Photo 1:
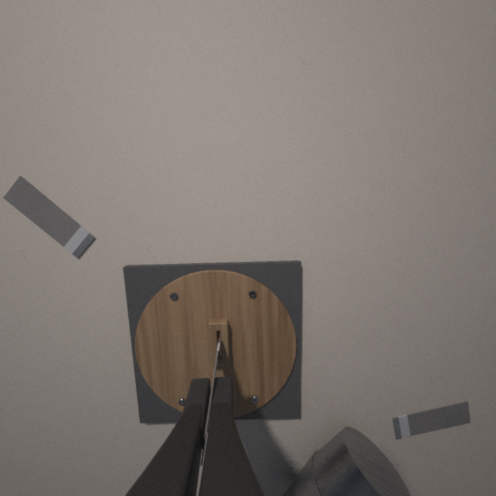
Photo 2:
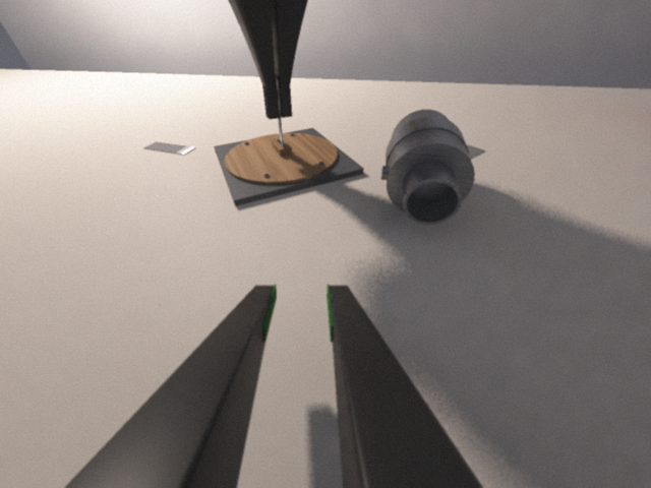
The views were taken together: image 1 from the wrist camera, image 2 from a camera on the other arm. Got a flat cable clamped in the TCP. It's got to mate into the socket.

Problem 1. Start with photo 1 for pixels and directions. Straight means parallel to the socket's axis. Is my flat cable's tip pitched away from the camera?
No.
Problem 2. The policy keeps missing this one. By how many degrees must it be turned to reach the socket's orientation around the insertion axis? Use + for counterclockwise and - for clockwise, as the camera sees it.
9°
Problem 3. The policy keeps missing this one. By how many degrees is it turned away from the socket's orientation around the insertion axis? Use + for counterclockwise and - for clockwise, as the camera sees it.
-9°
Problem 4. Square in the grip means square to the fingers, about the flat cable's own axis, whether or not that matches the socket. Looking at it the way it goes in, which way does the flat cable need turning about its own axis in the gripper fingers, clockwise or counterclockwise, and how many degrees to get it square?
10° counterclockwise
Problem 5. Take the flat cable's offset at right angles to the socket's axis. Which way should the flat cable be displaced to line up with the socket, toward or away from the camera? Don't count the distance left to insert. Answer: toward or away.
toward
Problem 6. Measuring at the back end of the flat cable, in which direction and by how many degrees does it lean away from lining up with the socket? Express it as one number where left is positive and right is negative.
-2°
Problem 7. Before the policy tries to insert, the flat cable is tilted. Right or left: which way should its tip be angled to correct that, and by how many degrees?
Right, 2 degrees
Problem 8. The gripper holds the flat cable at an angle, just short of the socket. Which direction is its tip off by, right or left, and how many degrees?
Left, 2 degrees
